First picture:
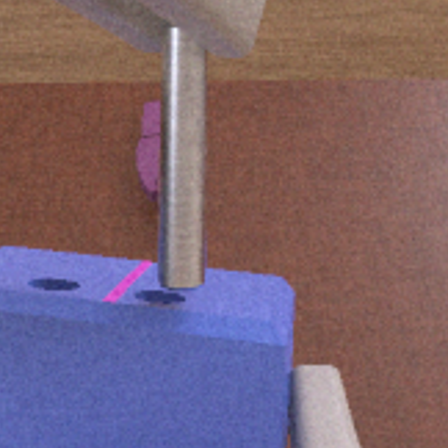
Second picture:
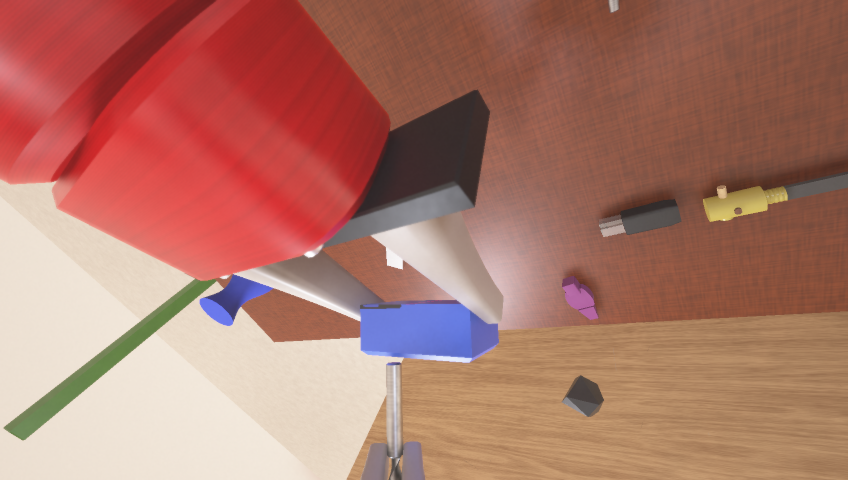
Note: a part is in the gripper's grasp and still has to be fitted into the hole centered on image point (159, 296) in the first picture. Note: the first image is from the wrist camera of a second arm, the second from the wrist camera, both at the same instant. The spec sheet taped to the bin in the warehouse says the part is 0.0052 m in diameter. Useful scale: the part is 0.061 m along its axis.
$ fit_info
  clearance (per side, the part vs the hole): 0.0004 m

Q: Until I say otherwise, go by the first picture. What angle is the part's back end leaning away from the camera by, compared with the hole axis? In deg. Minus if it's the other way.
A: -4.8

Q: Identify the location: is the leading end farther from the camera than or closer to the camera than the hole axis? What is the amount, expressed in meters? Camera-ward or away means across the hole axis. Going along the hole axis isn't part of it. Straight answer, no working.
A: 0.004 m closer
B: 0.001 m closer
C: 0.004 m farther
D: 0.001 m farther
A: A

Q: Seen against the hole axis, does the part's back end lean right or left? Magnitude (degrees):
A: 3.5° left

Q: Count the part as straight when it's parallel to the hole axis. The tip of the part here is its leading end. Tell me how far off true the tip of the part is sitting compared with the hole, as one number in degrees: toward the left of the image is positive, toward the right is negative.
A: -3.5°
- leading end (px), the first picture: [181, 285]
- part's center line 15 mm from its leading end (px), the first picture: [183, 138]
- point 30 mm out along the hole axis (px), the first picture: [181, 19]
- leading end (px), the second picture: [393, 362]
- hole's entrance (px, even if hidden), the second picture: [406, 354]
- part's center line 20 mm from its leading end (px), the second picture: [394, 429]
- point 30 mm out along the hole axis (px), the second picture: [409, 450]
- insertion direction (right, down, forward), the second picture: [-0.04, -0.99, 0.13]
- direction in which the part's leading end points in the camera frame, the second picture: [-0.04, -0.97, 0.23]
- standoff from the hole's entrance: 0.002 m
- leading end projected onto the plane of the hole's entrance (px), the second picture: [393, 356]
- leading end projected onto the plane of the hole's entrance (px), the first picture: [179, 307]
